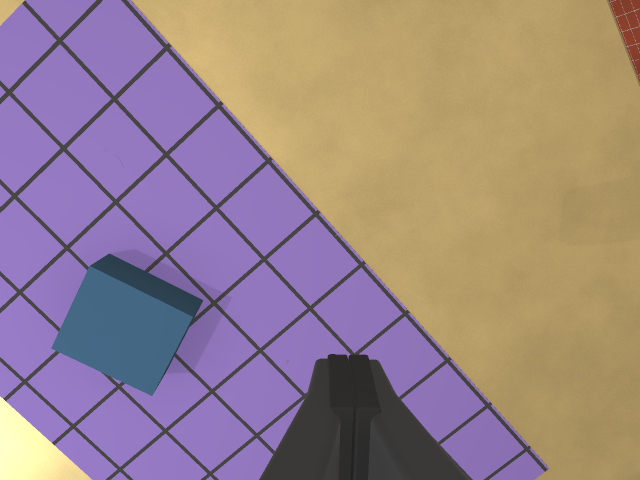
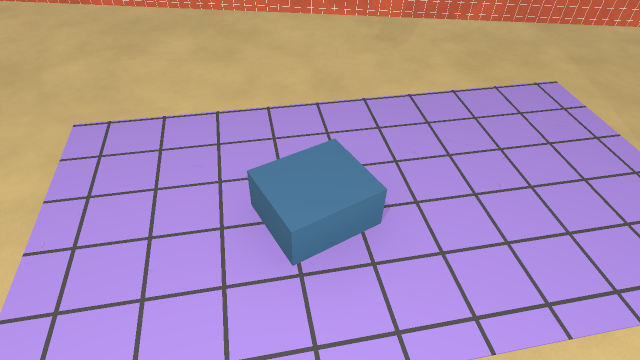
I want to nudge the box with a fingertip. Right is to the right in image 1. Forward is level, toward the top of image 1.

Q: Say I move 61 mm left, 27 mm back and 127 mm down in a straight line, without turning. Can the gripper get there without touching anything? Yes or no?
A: Yes
